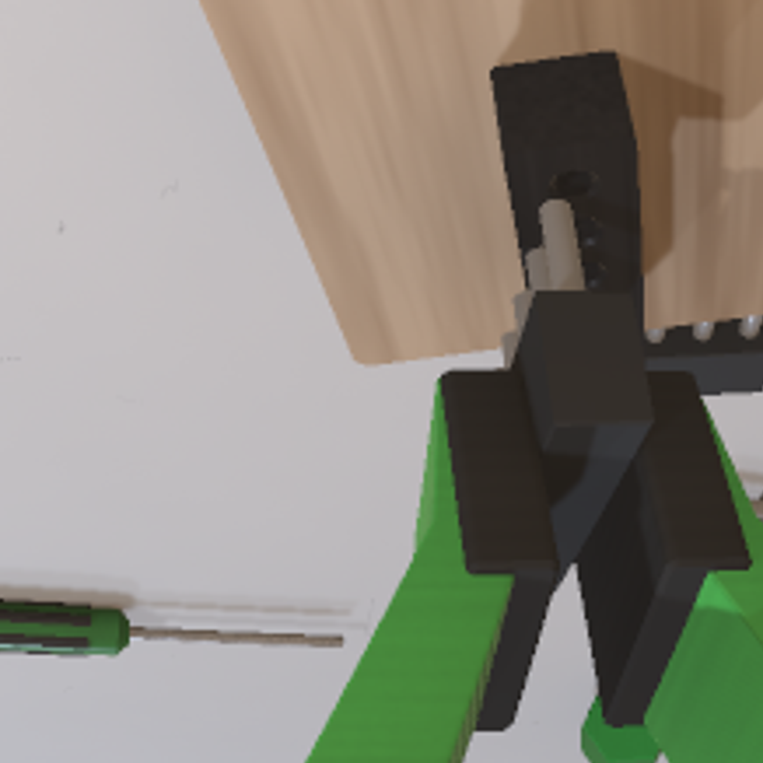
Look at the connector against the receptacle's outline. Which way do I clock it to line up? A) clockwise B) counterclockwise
B
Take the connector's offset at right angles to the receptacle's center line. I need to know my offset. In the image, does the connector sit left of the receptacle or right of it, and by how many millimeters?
Left of it, 6.5 mm
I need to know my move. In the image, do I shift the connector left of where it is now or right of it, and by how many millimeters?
Right of it, 6.5 mm
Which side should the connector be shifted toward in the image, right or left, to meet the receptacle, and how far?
Right, 6.5 mm
